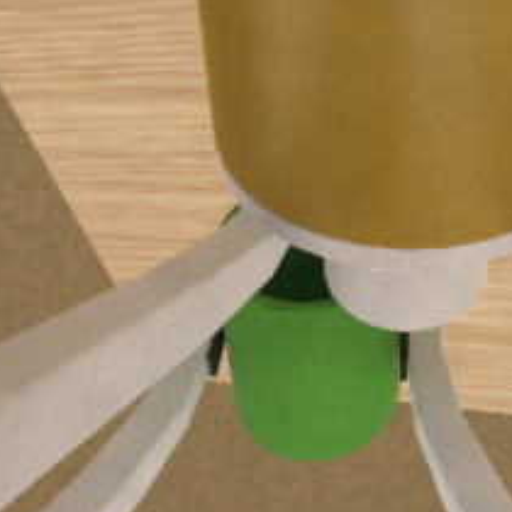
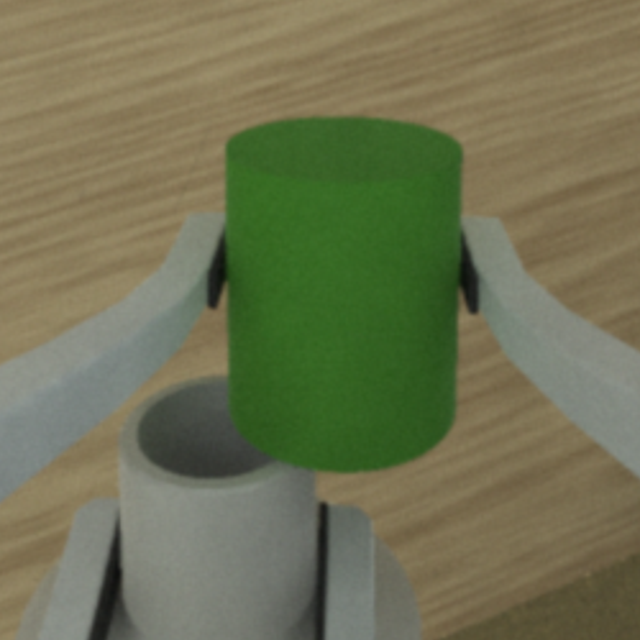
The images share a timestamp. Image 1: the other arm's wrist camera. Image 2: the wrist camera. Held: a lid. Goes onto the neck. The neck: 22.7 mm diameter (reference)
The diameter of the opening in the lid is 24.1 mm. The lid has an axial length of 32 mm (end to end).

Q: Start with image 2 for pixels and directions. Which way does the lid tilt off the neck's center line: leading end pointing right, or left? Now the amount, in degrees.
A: 0°

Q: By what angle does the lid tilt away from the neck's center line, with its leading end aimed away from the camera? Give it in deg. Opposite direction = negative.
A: 0

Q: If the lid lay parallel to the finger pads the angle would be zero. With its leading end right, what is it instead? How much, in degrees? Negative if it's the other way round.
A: 0

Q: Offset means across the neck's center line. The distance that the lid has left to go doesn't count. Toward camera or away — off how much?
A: 4.3 mm away from the camera.

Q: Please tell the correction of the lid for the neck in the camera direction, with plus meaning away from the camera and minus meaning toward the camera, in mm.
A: -4.3 mm

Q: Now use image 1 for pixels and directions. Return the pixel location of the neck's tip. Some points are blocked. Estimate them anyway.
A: [405, 265]

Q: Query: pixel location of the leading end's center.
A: [308, 235]

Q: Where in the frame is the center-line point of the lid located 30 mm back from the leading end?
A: [317, 371]

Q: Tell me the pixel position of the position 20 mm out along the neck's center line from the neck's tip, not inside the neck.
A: [404, 361]

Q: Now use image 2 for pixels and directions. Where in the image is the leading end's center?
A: [341, 401]

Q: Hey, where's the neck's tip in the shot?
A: [218, 425]

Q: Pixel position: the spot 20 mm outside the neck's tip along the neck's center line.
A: [215, 260]

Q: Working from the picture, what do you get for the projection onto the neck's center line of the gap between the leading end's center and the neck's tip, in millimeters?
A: 0.1 mm

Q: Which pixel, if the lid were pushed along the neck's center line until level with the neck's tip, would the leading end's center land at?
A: [341, 402]

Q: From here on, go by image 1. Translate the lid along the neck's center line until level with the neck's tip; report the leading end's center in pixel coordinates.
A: [308, 234]
